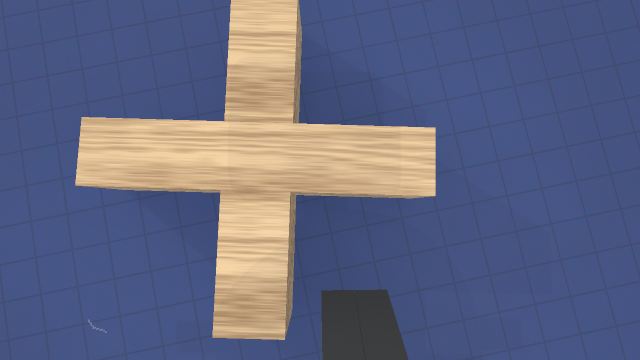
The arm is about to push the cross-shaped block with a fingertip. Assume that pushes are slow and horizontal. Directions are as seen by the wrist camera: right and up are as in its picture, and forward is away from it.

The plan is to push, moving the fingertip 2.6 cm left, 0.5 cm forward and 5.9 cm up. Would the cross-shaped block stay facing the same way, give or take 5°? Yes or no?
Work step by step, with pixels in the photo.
The push goes from (352, 307) to (268, 116).
In the photo, it goes mostly up.
The center of mass is at (264, 162).
The push's line passes right of the center of mass.
Pushing up, right of the center of mass, turns it counterclockwise.
Answer: No

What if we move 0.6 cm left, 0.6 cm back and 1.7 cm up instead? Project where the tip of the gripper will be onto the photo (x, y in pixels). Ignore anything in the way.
(335, 255)

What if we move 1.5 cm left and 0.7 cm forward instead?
(303, 299)
